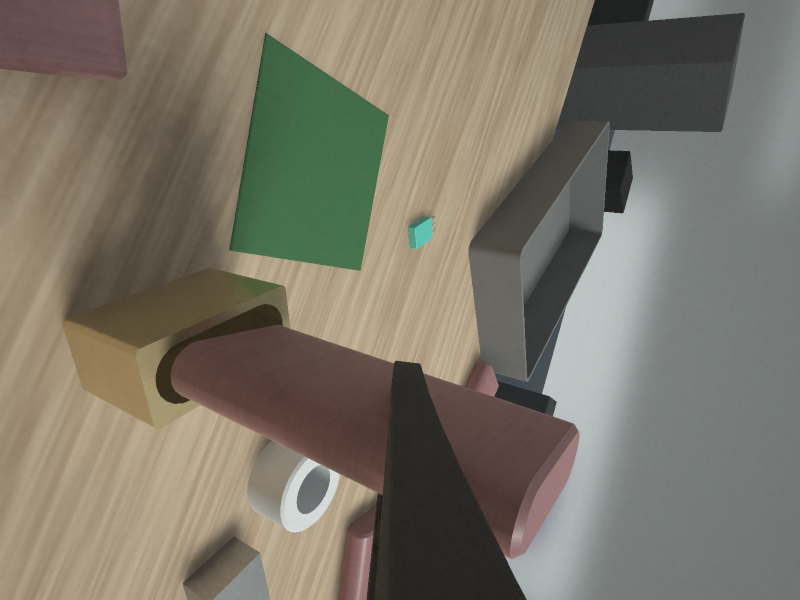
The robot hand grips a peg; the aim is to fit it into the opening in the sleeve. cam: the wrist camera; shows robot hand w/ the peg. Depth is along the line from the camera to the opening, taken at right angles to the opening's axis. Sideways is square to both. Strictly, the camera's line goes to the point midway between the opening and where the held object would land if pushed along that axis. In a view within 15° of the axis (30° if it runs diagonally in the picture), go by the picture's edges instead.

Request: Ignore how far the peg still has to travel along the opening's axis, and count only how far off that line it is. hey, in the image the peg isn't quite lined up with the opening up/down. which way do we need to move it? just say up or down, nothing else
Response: up
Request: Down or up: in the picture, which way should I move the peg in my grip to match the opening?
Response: up
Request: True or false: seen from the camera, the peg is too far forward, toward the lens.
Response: False
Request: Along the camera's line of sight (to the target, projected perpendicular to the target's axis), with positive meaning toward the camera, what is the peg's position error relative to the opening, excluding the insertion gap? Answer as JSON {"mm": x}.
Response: {"mm": -1}
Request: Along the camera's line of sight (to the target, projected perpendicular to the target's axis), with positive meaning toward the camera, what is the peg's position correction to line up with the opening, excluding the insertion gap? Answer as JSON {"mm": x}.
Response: {"mm": 1}
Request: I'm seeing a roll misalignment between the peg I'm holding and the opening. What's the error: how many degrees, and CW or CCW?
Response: 14° CW
